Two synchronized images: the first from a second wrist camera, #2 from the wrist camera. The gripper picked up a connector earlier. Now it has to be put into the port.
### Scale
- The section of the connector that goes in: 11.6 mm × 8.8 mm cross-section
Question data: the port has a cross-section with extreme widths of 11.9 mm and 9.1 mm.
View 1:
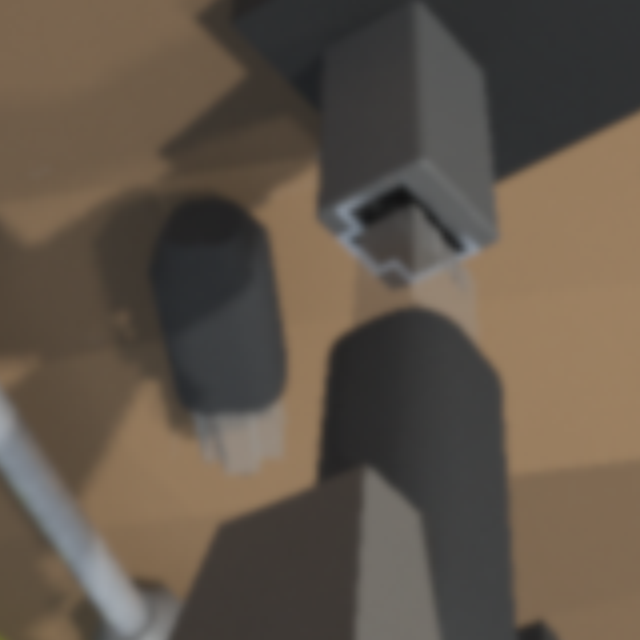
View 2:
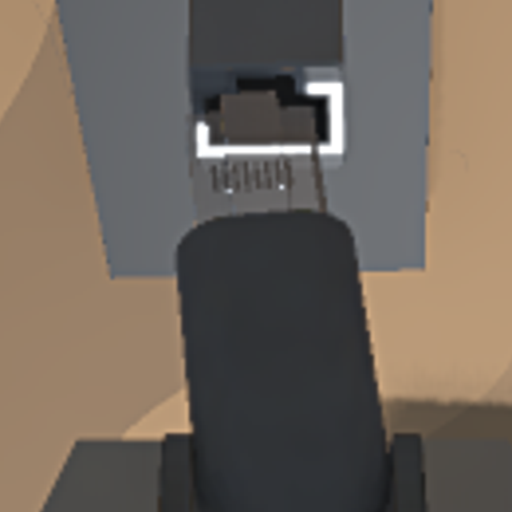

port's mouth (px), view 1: x=408, y=230
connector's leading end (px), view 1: x=417, y=254
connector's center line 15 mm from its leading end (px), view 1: x=415, y=370
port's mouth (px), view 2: x=268, y=120
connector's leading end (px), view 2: x=249, y=133
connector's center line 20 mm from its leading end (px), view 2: x=270, y=302
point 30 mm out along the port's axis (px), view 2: x=265, y=377
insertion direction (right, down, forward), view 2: [0.00, -0.83, 0.55]
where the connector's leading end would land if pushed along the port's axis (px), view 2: x=249, y=119
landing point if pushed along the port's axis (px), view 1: x=417, y=240
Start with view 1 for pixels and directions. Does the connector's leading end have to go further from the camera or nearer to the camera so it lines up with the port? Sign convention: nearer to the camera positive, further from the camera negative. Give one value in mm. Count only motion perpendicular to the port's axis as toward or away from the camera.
+1.6
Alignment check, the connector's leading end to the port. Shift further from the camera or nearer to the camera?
nearer
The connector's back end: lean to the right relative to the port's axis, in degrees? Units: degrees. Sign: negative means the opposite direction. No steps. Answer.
-2
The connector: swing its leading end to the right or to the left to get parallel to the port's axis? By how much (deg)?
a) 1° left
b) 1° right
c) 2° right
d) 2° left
d
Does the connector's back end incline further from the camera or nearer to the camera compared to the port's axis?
nearer
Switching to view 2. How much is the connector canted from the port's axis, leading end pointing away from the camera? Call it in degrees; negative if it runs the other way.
-1
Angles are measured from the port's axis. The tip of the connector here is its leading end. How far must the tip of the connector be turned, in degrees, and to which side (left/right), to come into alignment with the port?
6 degrees, right
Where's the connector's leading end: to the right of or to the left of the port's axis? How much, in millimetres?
1.8 mm left
